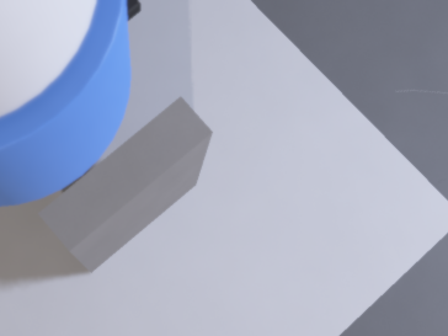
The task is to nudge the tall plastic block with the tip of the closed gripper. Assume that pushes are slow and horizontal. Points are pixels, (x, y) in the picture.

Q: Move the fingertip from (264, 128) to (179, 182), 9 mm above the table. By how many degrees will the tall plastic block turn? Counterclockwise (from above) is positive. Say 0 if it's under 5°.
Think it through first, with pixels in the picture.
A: In the picture, it goes mostly left.
The center of mass is at (129, 196). Projected to the push's height, it's at (132, 211).
The push's line passes through the center of mass.
Pushing left, through the center of mass, slides it with almost no turn.
Answer: 0
